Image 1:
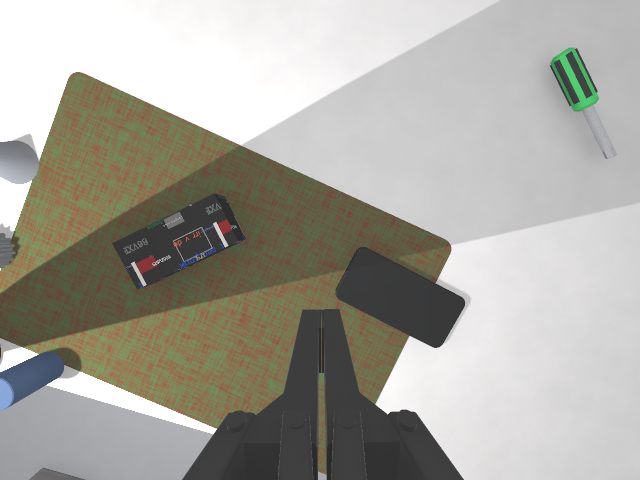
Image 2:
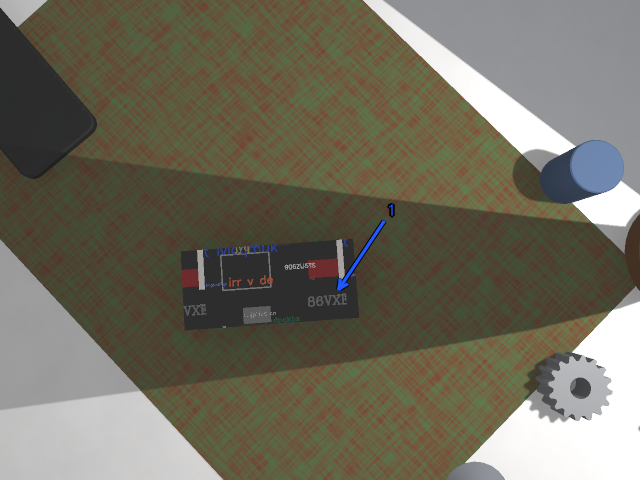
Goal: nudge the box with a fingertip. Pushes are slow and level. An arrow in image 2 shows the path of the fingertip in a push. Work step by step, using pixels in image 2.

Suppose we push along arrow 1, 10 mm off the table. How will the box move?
Center of mass: (271, 284)
Path: (383, 221) to (339, 288)
Looking along the push, its line passes 44 mm left of the center of mass.
Pushing on the left turns it clockwise.
Answer: It slides, and turns clockwise by about 20° (seen from above).
